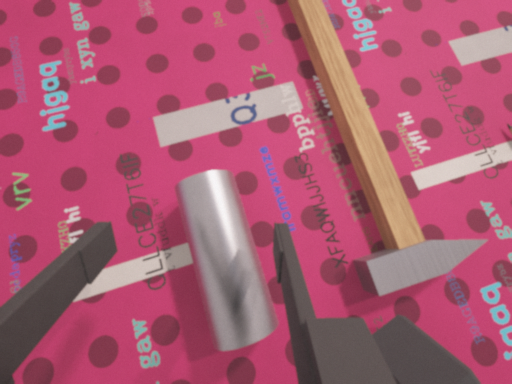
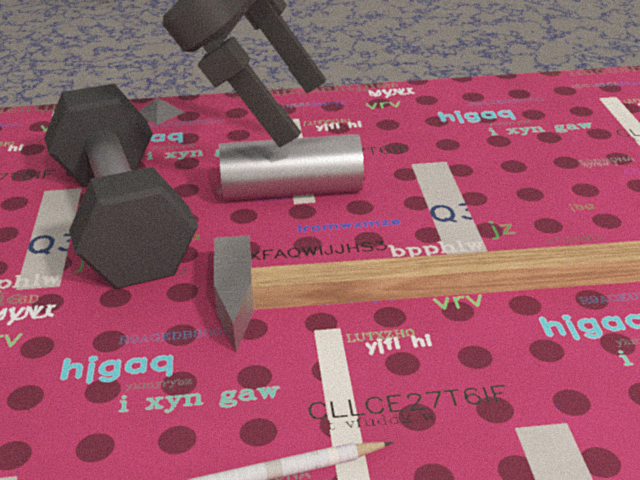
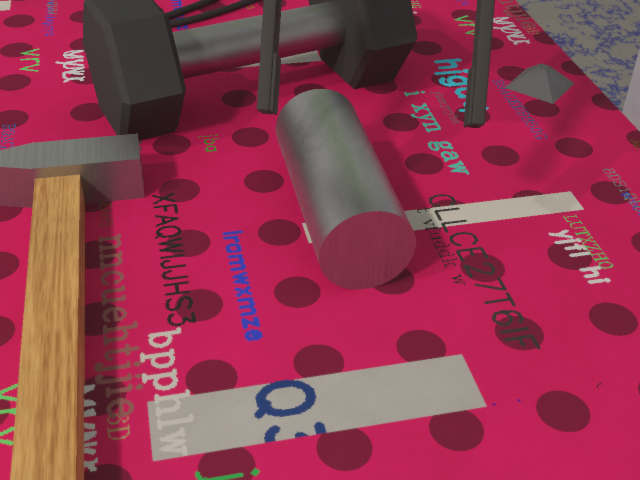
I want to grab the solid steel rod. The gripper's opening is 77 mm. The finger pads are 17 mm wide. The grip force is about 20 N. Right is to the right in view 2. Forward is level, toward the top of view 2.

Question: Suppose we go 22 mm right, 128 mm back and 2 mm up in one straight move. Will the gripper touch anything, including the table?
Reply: No.
